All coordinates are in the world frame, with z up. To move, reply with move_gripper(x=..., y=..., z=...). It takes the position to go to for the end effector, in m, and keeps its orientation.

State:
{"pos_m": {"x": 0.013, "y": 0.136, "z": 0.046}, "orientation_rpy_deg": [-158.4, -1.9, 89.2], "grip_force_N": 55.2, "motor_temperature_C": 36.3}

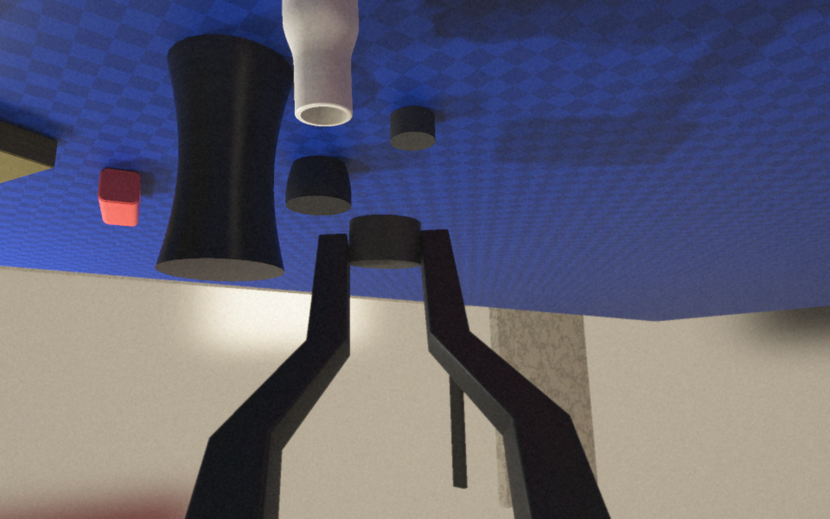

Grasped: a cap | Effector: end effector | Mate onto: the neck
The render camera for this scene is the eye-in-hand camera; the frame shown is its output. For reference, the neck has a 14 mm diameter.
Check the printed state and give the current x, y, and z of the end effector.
{"x": 0.013, "y": 0.136, "z": 0.046}
